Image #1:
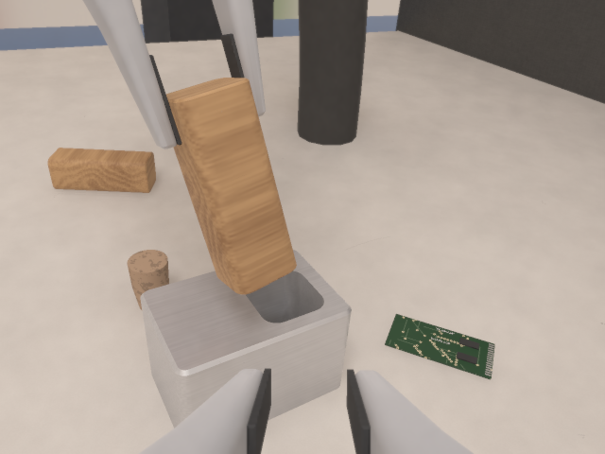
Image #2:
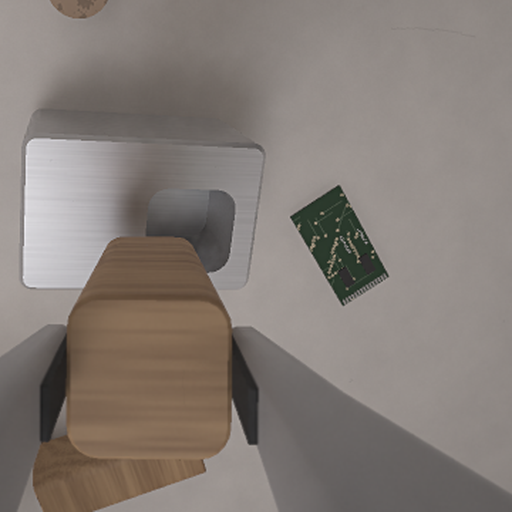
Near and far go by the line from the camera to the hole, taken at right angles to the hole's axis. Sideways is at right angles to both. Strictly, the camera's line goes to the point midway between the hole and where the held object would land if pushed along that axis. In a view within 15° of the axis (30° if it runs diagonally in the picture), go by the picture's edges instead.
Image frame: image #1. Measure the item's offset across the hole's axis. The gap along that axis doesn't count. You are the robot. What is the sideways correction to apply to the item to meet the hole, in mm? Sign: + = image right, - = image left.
+14 mm
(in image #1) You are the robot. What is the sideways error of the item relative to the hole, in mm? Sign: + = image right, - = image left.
-14 mm
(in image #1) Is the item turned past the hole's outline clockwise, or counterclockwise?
counterclockwise
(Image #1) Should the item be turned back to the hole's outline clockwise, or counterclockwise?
clockwise
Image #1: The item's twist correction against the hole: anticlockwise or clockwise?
The twist correction is clockwise.
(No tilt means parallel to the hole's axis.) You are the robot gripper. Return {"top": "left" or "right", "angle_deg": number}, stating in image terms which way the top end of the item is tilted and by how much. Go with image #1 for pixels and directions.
{"top": "left", "angle_deg": 15.6}
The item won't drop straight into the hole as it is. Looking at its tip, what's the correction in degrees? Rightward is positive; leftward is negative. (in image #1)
-15.6°
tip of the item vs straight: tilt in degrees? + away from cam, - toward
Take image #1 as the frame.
-8.1°
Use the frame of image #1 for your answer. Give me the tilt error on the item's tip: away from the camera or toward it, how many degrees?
Toward the camera, 8.1°
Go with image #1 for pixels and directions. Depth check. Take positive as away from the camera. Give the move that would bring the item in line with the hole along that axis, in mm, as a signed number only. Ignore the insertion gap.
+17
